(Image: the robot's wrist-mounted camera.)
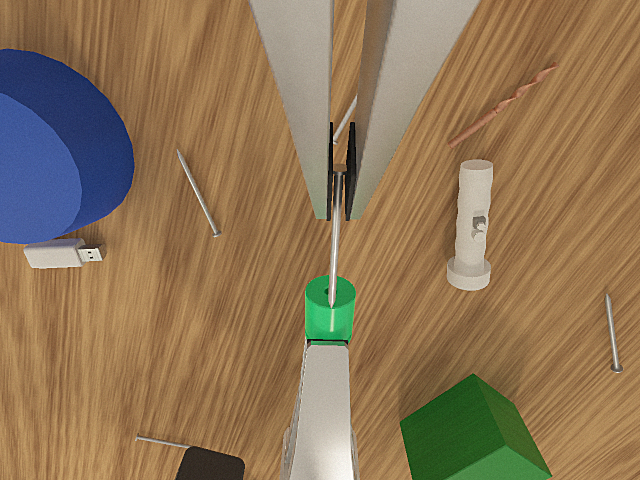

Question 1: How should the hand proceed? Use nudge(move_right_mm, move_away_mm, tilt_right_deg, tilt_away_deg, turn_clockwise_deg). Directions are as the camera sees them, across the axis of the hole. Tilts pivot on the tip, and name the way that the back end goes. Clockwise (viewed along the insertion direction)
nudge(-0.6, 10.6, 0, 0, 0)
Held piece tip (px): (331, 307)
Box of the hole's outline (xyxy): [324, 286, 336, 294]
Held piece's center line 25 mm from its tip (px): (334, 248)
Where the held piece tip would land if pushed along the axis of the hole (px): (331, 310)
